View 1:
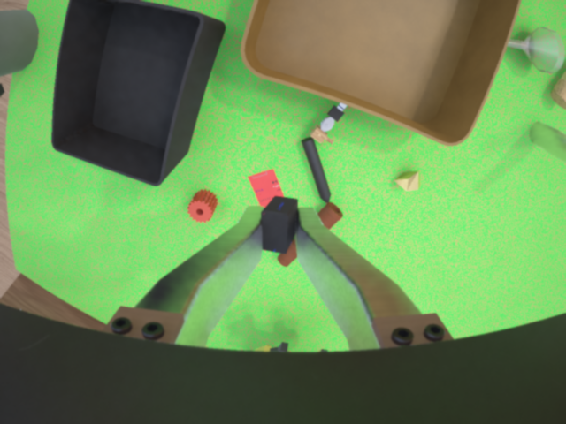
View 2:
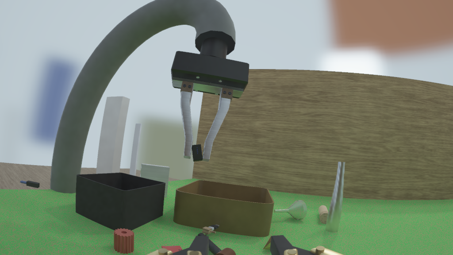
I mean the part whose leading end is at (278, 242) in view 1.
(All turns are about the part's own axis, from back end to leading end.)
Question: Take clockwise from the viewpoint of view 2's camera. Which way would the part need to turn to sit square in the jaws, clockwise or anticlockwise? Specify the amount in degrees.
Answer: 15 degrees clockwise
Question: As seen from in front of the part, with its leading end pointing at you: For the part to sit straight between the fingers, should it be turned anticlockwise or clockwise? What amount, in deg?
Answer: 15 degrees clockwise
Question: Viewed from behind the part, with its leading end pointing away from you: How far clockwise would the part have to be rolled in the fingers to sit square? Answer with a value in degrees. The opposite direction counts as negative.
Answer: -15
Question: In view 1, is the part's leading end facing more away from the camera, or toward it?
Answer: Away
